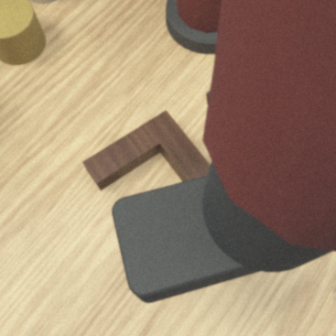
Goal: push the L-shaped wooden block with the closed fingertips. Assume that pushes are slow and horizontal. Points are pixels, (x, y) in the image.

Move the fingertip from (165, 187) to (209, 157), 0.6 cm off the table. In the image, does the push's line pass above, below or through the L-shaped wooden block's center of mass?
Below it

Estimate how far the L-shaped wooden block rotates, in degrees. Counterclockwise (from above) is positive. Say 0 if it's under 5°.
31
